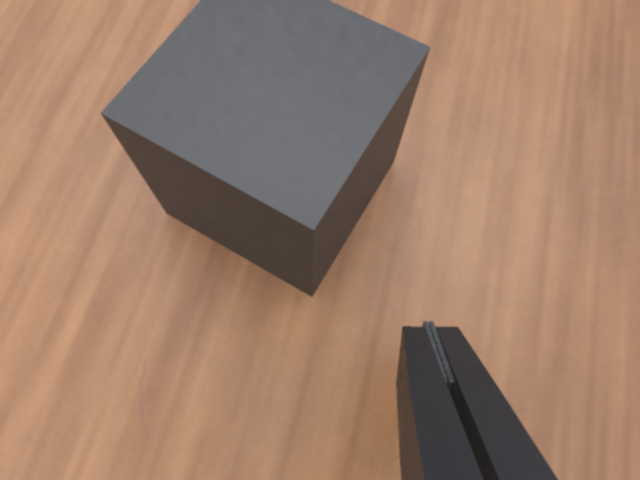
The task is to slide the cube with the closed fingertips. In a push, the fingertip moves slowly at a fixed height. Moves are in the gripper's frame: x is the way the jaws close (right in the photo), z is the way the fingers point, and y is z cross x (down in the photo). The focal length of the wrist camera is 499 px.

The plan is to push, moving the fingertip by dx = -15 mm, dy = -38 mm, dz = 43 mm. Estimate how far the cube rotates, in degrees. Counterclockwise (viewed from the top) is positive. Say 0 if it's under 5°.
25

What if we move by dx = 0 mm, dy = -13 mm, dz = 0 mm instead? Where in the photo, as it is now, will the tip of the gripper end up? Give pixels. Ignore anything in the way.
[432, 290]
